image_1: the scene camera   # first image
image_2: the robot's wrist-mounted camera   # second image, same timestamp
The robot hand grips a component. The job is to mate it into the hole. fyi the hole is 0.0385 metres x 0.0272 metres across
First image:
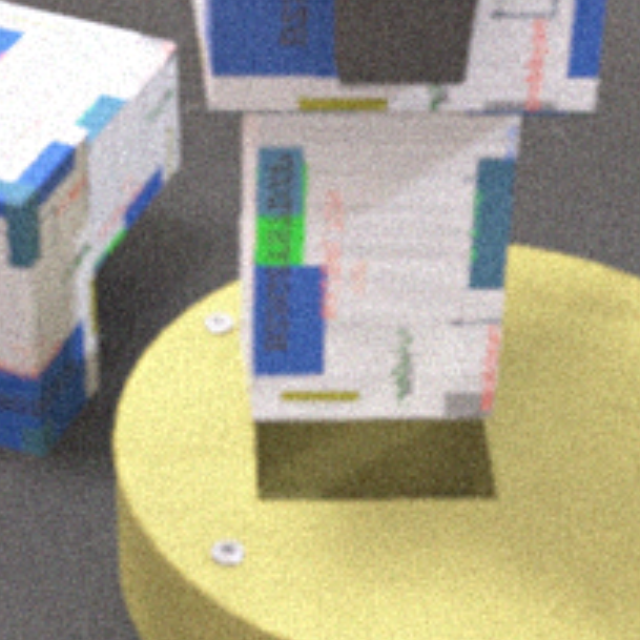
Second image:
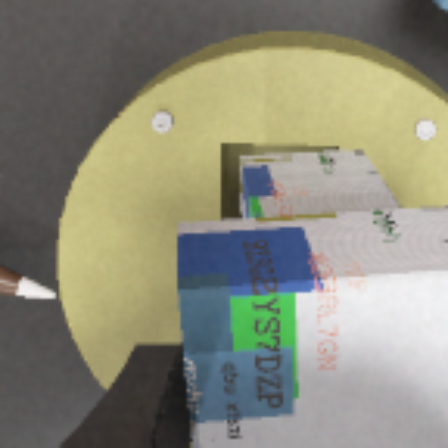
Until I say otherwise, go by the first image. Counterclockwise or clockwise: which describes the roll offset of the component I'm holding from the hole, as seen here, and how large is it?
Counterclockwise, 2°.
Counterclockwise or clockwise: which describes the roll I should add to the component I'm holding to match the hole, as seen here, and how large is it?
Clockwise, 2°.
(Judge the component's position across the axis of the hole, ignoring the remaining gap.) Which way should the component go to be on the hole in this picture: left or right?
right
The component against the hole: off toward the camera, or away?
away
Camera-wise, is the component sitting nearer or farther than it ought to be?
farther
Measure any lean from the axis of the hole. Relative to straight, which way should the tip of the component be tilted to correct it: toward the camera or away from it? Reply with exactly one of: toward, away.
away
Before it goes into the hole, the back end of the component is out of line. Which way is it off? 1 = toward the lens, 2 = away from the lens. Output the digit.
2
